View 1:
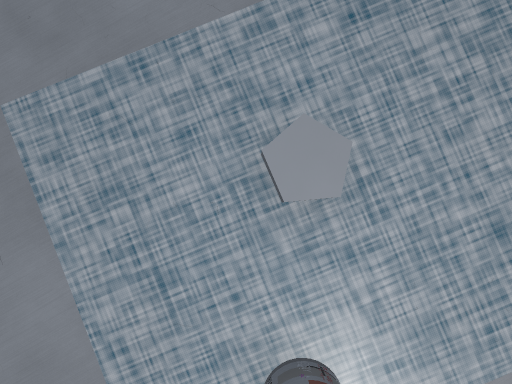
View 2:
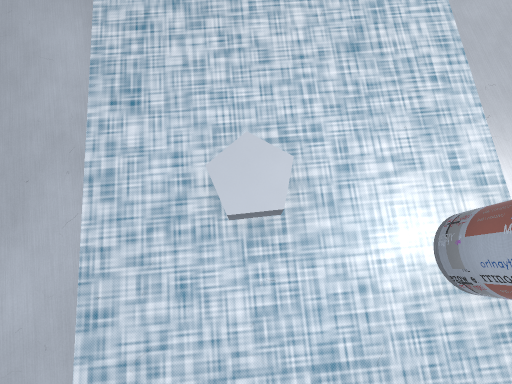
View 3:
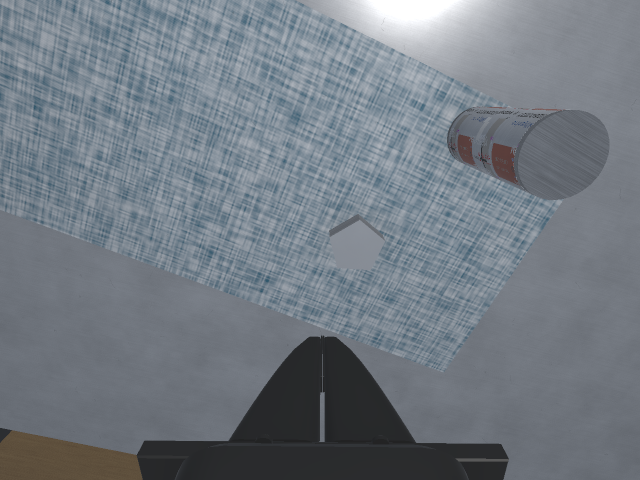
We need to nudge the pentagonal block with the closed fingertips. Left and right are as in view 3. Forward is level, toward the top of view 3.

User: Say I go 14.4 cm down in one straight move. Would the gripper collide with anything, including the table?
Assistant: No
